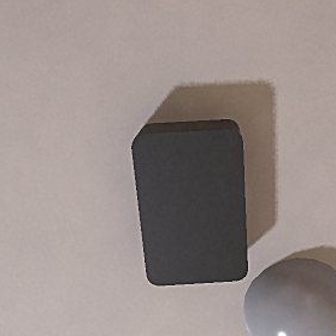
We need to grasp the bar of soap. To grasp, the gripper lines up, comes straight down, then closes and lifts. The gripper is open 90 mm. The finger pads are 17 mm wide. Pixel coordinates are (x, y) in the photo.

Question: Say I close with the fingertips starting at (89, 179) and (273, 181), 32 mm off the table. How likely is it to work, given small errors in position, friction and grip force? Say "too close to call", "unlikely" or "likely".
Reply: unlikely
